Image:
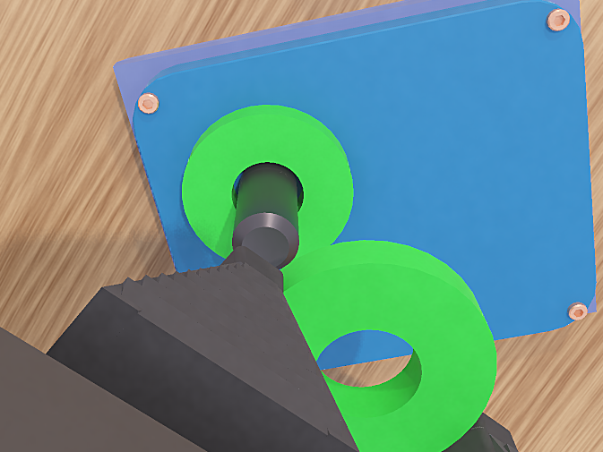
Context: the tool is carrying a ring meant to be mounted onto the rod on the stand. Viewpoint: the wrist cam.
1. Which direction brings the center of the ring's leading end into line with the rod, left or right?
Left

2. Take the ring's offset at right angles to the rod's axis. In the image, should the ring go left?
Yes

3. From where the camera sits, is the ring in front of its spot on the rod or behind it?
behind

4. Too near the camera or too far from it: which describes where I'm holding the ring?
Too far from it.

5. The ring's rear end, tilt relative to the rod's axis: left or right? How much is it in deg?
0°
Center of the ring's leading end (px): (362,345)
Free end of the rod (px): (265,248)
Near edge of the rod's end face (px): (263,226)
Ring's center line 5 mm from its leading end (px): (366,366)
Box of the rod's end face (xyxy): [241, 226, 289, 268]
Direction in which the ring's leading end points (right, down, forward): [0.00, -0.36, 0.93]

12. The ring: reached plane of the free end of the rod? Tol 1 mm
No
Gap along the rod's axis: 26.5 mm
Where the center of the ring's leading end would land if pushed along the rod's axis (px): (347,259)
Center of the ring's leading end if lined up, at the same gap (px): (261,333)
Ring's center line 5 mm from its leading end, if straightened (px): (366,366)
